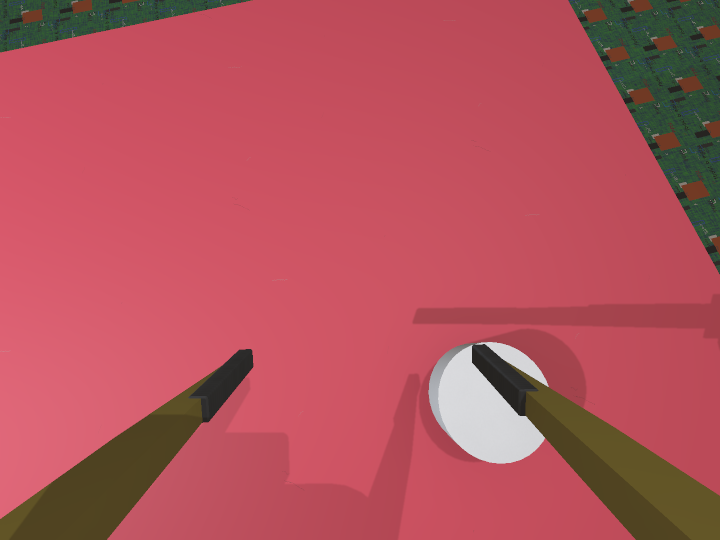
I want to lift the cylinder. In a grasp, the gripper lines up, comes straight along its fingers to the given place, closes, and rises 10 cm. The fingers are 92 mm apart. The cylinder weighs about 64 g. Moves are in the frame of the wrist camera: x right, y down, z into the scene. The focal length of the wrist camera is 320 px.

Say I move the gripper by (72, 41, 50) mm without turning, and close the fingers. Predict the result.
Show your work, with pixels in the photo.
Open fingertips: (406, 405) and (565, 402)
Their height above the table: 8 mm
Way in: clear.
The fingers overlap it by 19 mm from their tips.
Width at the pads: 59 mm
Once gripped, the pads press on it about 5° from head-on.
Weight: about 64 g
Center of mass: (486, 396)
The pads can hold that.
Answer: It's held firmly, and lifts cleanly.

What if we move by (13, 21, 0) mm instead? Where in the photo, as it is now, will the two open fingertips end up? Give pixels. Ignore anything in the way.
(283, 407) and (501, 402)

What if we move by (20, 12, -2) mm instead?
(300, 388) and (521, 384)

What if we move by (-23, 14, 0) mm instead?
(199, 392) and (417, 387)

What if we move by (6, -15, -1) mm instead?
(266, 323) and (487, 318)

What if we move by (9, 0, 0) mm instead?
(274, 358) and (492, 353)

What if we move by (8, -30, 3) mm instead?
(274, 287) and (488, 283)
